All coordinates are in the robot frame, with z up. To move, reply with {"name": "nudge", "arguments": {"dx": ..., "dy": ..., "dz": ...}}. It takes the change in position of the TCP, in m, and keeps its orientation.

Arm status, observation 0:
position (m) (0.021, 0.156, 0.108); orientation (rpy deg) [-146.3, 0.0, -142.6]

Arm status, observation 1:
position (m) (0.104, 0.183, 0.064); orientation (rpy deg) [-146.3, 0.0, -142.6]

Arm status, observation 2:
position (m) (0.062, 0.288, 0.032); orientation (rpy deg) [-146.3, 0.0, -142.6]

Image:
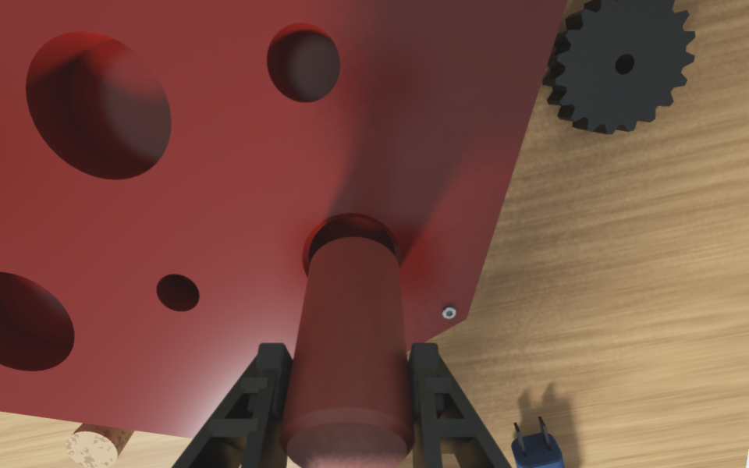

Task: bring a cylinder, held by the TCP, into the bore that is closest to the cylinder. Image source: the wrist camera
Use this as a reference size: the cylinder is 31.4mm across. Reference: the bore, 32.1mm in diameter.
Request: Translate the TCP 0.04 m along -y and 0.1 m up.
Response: {"name": "nudge", "arguments": {"dx": 0.000, "dy": -0.040, "dz": 0.100}}

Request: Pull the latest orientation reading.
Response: [-146.3, 0.0, -142.6]
